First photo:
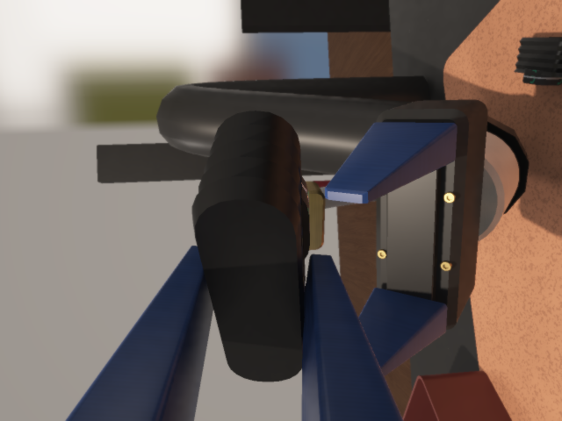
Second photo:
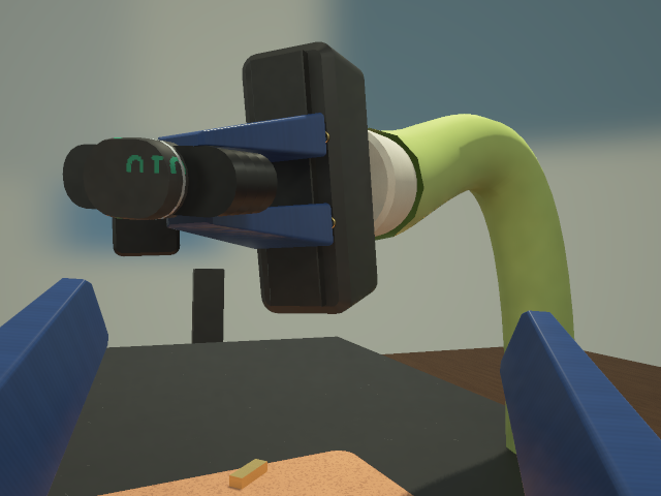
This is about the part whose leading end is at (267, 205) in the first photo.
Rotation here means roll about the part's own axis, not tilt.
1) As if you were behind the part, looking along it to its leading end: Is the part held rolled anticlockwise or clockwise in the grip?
Anticlockwise
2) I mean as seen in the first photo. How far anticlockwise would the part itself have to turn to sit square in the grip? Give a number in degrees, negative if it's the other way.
-7
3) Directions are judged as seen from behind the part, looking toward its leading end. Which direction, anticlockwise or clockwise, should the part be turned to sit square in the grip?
Clockwise
